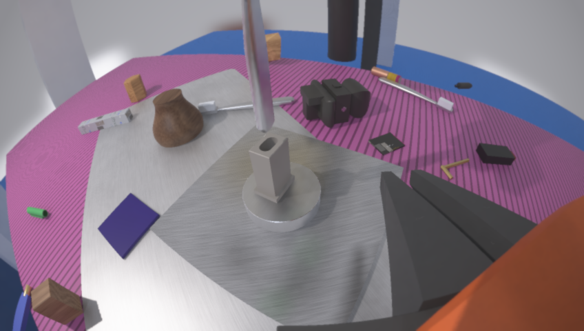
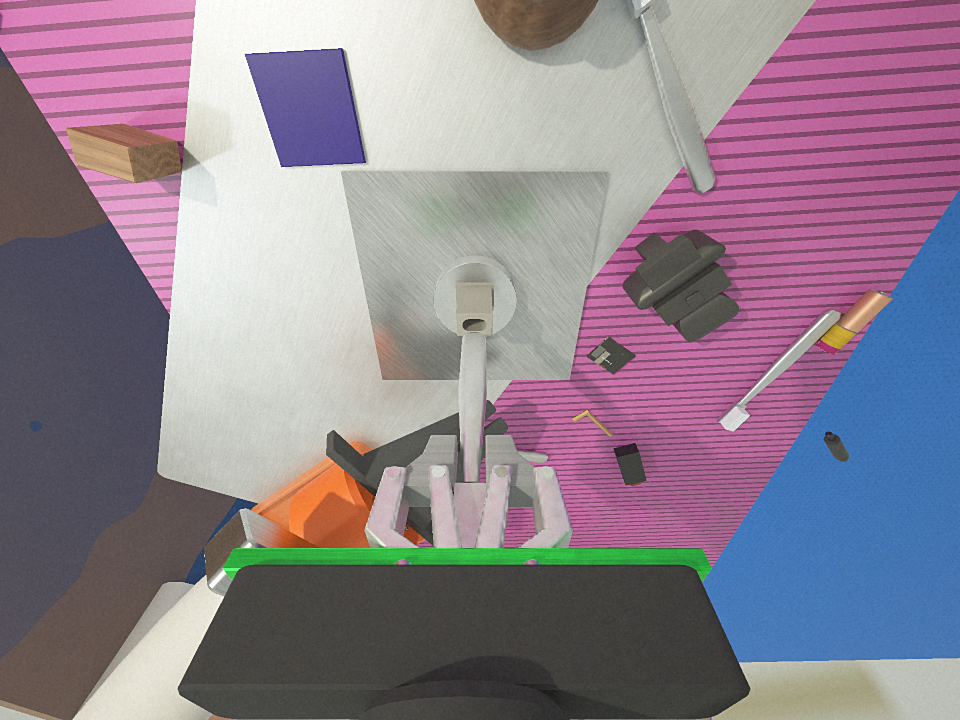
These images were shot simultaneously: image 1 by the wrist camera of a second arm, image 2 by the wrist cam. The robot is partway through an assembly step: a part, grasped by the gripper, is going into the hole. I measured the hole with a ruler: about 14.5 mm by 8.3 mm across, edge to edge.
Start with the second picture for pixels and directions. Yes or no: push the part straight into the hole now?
Yes. It's lined up and straight, so push it straight in.
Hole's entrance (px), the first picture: (268, 144)
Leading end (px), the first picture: (266, 129)
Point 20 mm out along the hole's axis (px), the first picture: (264, 116)
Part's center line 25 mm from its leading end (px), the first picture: (261, 91)
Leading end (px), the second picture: (474, 335)
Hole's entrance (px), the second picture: (474, 325)
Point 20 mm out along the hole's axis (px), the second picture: (473, 343)
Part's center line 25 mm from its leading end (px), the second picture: (473, 361)
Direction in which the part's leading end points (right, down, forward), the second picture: [0.00, -0.59, 0.81]
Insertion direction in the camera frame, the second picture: [0.00, -0.59, 0.81]
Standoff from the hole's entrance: 11.4 mm
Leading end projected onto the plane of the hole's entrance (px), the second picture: (474, 325)
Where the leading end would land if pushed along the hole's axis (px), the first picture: (268, 144)
